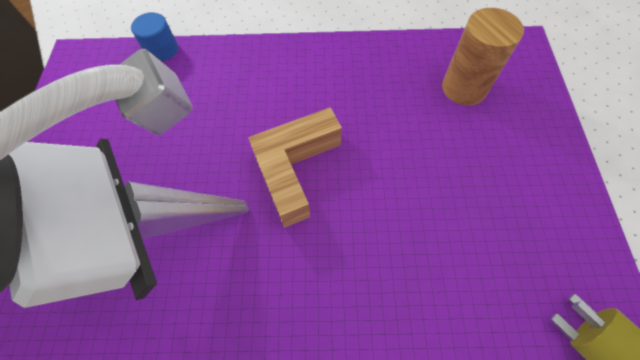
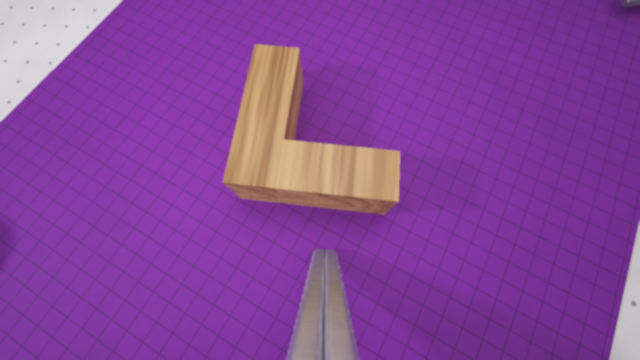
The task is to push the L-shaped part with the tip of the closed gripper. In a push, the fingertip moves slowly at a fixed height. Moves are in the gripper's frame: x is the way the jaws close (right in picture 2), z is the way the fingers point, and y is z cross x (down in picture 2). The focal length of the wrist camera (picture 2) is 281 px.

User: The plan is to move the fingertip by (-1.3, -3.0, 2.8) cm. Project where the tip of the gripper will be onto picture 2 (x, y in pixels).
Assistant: (303, 175)

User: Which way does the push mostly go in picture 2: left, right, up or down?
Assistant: up

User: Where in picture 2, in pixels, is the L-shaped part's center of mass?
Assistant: (296, 146)

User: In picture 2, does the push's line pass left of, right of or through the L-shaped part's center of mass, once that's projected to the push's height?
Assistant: Through it

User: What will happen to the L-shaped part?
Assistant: It slides along with almost no turn.

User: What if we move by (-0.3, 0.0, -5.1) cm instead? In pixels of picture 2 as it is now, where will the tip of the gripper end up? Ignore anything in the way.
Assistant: (314, 350)

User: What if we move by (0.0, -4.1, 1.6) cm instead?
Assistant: (326, 164)
